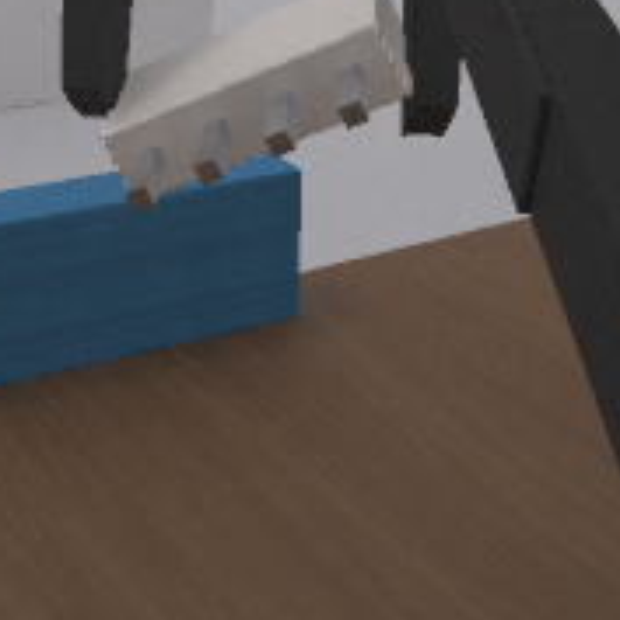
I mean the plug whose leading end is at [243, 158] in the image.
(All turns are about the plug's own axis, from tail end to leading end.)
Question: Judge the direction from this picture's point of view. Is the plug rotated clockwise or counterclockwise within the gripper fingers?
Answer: Counterclockwise
